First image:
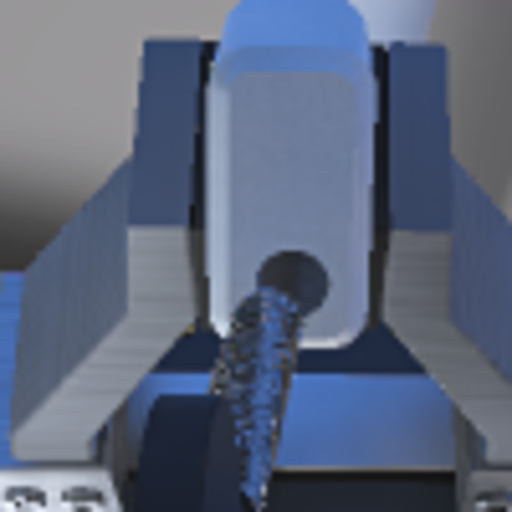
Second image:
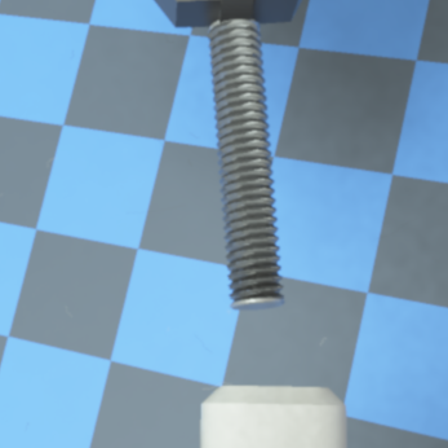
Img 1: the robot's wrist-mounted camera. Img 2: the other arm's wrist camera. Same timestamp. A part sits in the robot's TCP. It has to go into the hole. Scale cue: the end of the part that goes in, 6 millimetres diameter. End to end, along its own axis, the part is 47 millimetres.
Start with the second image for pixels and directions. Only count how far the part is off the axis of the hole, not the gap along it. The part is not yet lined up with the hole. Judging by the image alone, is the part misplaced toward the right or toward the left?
Toward the left
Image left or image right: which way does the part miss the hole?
Image left
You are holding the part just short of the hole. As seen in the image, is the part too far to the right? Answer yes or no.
No
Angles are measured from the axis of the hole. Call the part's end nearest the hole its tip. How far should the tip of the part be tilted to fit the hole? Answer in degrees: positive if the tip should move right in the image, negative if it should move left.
-5°
